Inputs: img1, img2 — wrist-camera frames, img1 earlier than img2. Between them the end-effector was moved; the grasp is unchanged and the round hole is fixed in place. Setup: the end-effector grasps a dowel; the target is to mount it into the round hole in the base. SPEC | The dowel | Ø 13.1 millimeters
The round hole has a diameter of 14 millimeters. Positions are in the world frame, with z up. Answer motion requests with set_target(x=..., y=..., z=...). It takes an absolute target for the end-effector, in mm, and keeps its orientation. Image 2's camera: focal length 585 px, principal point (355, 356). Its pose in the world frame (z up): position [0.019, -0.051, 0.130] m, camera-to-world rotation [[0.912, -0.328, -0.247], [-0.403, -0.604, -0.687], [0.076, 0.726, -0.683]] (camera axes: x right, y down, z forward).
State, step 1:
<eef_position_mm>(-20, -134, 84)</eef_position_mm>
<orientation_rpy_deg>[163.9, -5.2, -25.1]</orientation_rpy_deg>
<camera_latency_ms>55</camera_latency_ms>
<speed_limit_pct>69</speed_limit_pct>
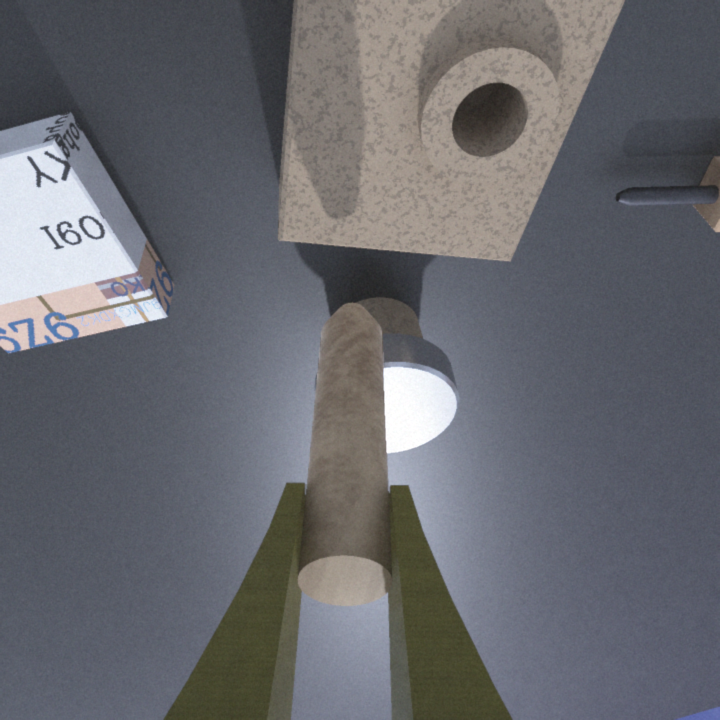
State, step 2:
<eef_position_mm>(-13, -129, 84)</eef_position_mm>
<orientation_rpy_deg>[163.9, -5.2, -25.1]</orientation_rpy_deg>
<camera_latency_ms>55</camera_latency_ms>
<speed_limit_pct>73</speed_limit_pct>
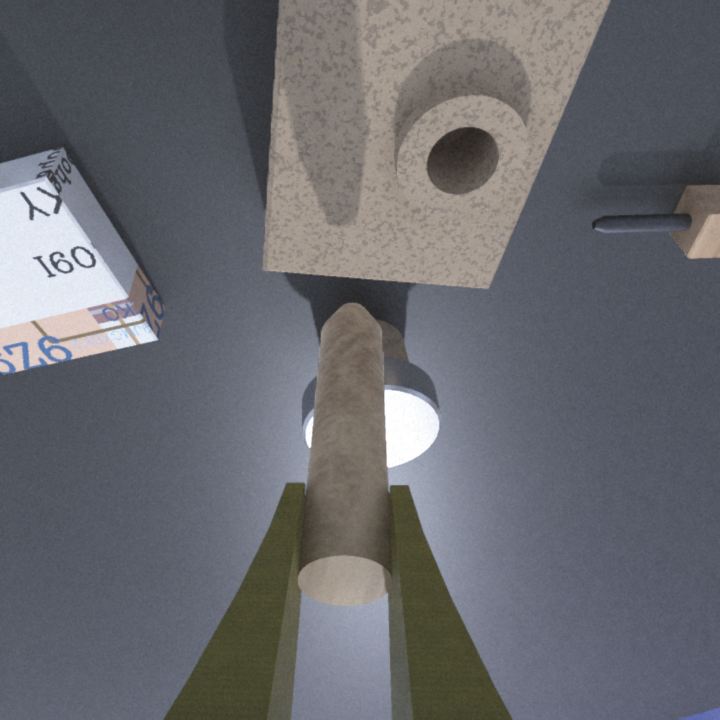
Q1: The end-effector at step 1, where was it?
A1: (-20, -134, 84)
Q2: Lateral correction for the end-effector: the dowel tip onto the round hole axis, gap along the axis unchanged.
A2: set_target(x=20, y=-108, z=84)
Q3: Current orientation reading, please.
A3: [163.9, -5.2, -25.1]
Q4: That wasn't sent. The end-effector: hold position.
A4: set_target(x=-13, y=-129, z=84)
